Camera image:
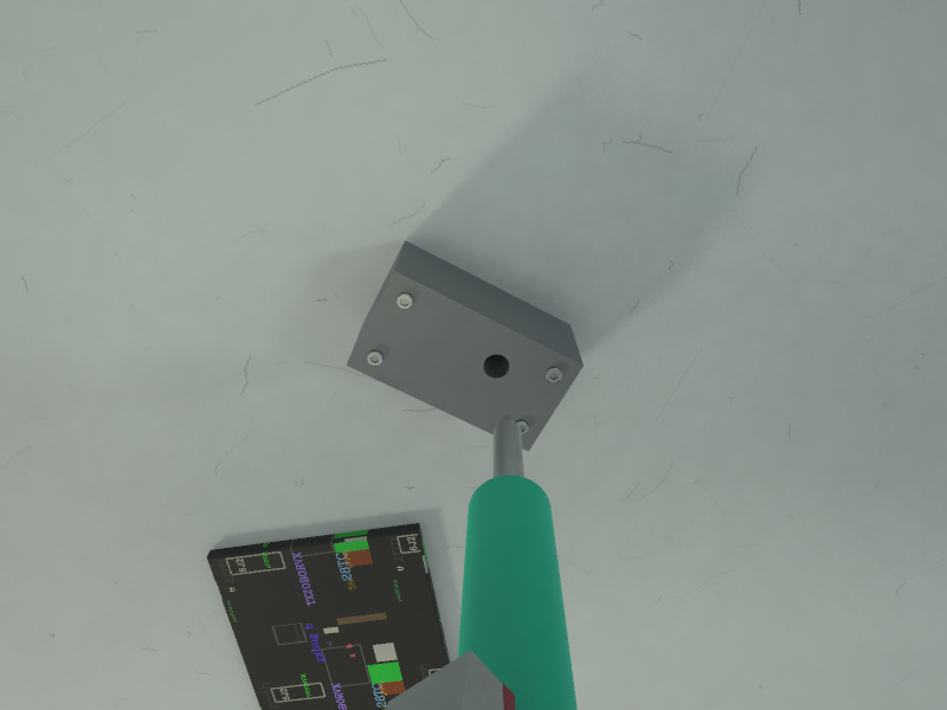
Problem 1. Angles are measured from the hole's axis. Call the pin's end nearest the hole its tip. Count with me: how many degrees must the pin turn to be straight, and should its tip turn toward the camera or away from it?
4 degrees, toward the camera.
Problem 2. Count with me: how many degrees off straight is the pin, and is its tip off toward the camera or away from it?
4 degrees, away from the camera.
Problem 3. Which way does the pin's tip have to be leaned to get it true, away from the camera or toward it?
Toward
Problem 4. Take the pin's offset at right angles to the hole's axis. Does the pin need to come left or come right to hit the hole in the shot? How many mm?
Left, 1.7 mm
